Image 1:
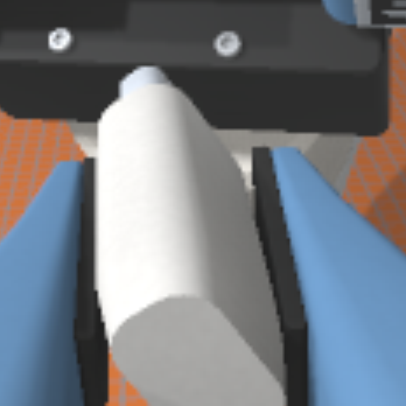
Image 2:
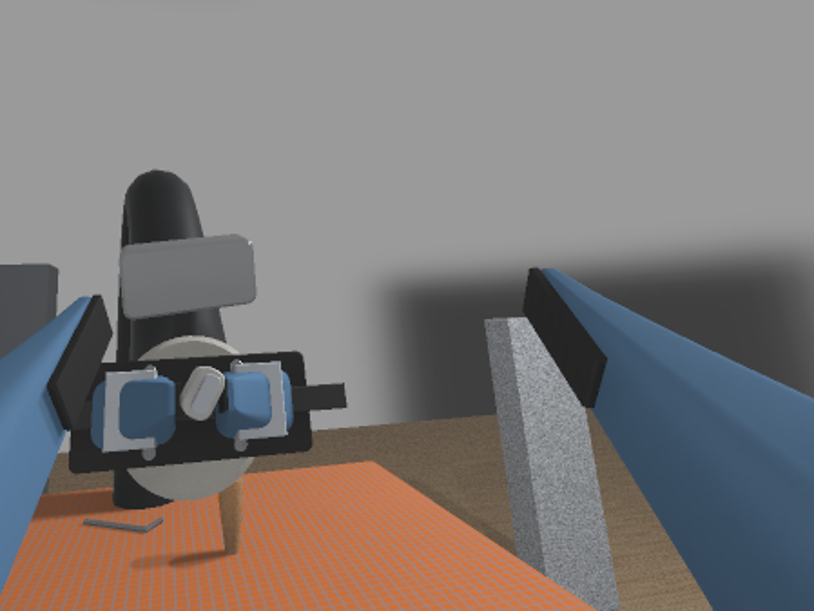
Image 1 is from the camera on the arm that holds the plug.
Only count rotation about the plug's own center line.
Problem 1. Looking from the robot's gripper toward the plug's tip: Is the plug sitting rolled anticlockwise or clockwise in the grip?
anticlockwise
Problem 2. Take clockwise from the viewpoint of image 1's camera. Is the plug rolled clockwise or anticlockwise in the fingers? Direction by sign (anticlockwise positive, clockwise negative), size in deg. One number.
30
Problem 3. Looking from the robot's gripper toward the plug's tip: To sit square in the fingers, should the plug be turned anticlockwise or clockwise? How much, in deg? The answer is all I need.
30° clockwise
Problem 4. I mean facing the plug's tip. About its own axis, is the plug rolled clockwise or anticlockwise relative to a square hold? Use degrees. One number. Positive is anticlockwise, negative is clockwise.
-30
